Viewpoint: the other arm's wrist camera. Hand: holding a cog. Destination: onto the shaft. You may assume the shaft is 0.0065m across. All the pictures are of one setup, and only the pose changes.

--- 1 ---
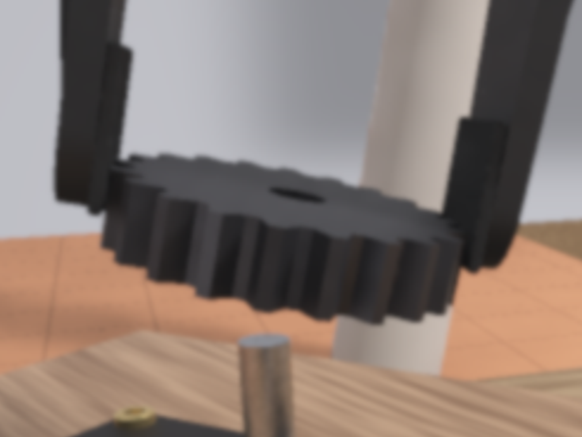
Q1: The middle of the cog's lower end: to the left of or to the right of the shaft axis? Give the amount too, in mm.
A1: right, 3.0 mm

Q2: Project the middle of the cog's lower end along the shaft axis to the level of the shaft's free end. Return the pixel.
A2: (288, 336)

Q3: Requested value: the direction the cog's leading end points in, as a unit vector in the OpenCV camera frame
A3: [-0.23, 0.95, 0.23]

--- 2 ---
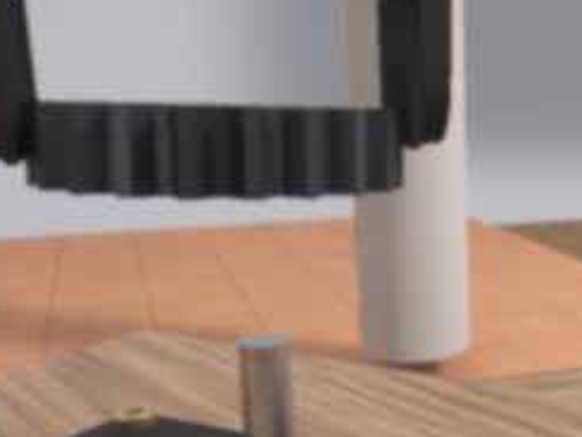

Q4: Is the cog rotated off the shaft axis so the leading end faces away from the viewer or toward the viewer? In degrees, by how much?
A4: toward, 2°

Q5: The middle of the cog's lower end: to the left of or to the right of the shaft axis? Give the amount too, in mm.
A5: left, 3.5 mm

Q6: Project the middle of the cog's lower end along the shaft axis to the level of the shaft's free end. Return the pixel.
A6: (235, 339)

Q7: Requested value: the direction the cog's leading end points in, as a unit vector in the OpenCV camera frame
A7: [-0.03, 0.98, 0.20]

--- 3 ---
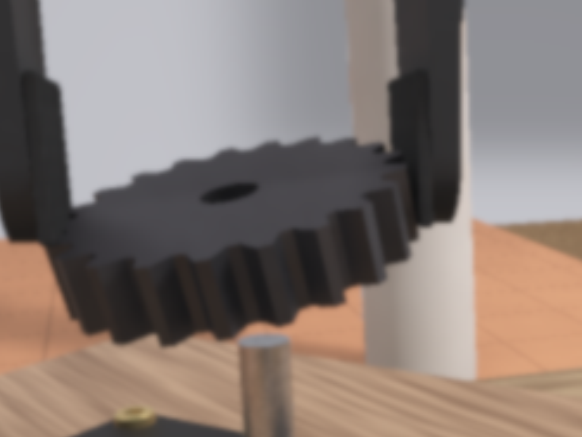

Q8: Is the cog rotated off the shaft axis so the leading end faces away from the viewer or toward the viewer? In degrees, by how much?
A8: away, 10°

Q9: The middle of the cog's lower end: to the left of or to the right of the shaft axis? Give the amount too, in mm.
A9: left, 1.2 mm

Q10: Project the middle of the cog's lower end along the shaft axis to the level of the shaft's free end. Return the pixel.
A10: (253, 336)

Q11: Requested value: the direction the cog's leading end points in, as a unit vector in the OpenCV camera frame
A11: [0.14, 0.89, 0.44]
